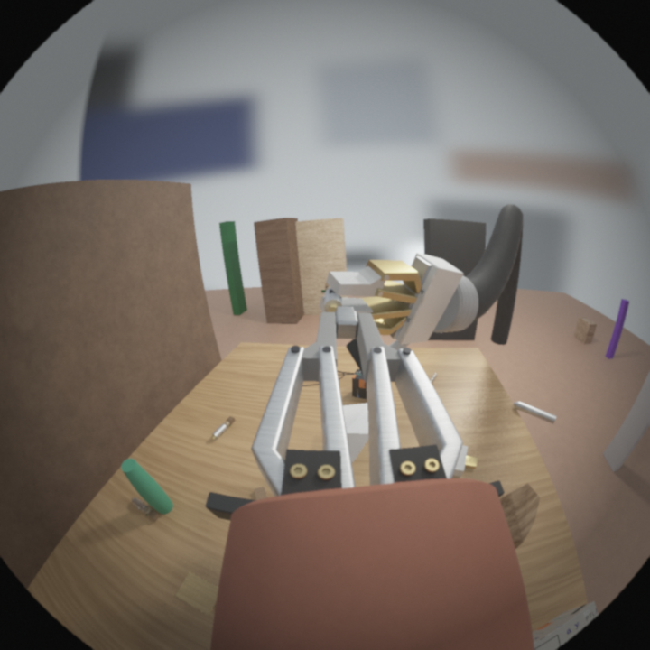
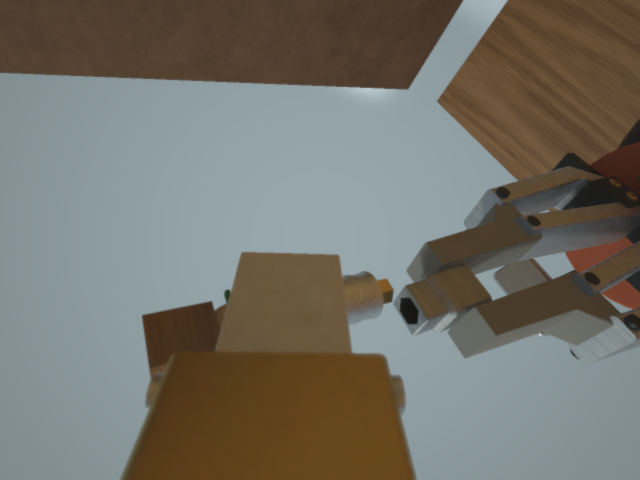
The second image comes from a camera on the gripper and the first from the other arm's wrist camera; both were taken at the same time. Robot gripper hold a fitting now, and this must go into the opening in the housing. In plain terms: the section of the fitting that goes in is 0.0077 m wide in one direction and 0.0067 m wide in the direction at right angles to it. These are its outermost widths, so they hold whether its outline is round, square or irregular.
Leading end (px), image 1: (333,311)
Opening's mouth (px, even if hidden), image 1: (344,313)
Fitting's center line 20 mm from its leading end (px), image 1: (332,301)
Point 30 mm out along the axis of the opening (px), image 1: (342,295)
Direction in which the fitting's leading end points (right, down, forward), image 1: [0.00, 0.45, -0.89]
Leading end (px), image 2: (385,290)
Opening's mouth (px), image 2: (408,311)
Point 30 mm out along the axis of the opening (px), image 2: (311,343)
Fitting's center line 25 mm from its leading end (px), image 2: (307,309)
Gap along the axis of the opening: 4 mm
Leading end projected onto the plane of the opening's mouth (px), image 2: (396,287)
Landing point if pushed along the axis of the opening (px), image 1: (333,313)
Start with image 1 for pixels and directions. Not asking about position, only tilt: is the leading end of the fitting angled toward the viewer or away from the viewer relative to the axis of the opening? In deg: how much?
4° toward
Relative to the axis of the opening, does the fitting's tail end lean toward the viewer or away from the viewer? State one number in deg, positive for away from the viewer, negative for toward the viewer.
4
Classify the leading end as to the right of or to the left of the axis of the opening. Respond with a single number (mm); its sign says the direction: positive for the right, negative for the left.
-8
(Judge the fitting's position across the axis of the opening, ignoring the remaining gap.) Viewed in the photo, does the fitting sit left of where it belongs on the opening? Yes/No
Yes
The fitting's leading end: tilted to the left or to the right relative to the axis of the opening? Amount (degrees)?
1° right
